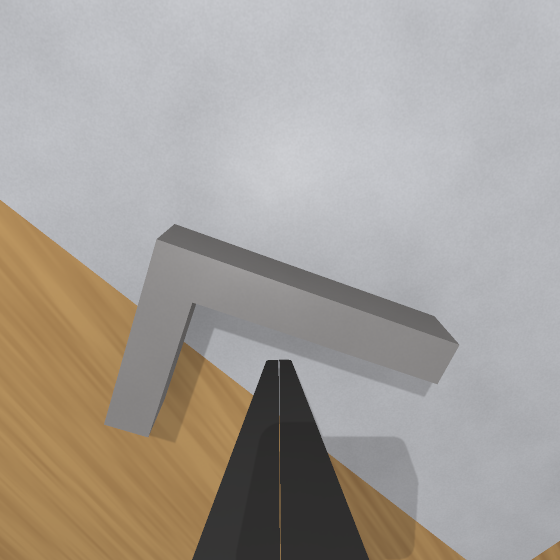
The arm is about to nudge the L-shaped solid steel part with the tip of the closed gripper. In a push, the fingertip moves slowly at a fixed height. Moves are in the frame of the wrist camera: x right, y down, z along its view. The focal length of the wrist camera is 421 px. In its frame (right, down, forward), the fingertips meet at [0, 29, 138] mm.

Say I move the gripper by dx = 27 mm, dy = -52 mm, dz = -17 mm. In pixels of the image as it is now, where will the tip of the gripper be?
[371, 201]

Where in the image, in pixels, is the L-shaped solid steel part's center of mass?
[250, 319]

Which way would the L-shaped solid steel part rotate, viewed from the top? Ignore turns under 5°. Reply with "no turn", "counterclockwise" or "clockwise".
counterclockwise
